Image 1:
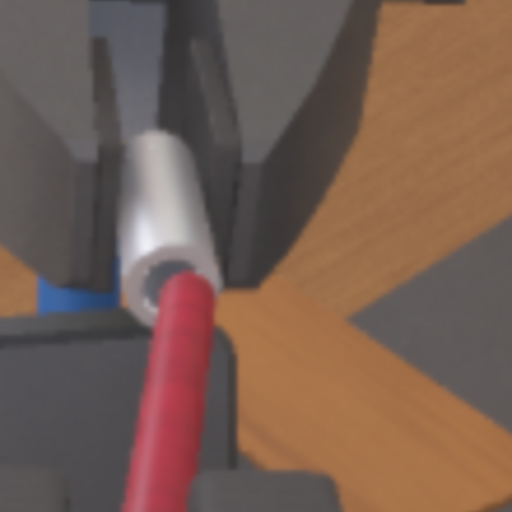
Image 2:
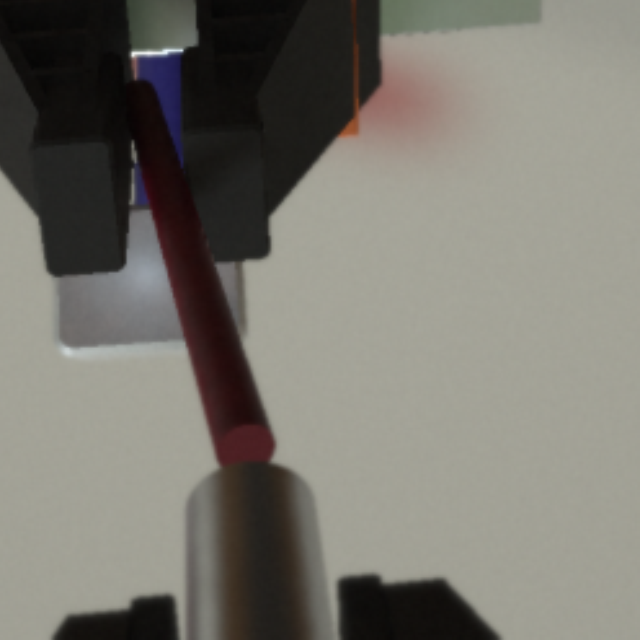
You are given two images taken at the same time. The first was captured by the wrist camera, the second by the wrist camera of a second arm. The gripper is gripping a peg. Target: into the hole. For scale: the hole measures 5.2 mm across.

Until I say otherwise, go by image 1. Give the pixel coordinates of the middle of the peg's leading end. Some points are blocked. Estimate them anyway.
[188, 298]
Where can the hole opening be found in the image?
[172, 287]
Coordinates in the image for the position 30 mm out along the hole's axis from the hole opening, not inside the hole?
[205, 479]
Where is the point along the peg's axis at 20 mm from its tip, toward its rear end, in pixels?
[169, 425]
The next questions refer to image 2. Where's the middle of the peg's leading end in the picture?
[246, 450]
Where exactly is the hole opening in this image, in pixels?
[250, 513]
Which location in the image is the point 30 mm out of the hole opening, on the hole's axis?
[231, 251]
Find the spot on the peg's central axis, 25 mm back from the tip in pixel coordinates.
[191, 269]
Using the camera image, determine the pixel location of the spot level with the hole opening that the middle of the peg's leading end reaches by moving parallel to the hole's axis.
[254, 566]
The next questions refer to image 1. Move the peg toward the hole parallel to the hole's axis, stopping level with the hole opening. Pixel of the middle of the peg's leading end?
[177, 239]
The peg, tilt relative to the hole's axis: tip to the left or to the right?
right
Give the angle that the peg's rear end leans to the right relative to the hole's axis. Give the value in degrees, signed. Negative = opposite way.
-8
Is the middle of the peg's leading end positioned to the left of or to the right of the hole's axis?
right
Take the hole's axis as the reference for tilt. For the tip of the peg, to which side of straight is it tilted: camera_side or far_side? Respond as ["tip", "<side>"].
["tip", "far_side"]
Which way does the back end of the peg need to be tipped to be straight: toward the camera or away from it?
The back end needs to be tipped away from the camera.
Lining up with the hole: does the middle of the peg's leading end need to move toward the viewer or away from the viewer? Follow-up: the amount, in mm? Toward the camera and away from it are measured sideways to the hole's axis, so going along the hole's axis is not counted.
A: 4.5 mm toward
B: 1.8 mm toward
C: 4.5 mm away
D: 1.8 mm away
C
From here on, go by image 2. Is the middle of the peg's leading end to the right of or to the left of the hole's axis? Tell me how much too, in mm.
0.0 mm
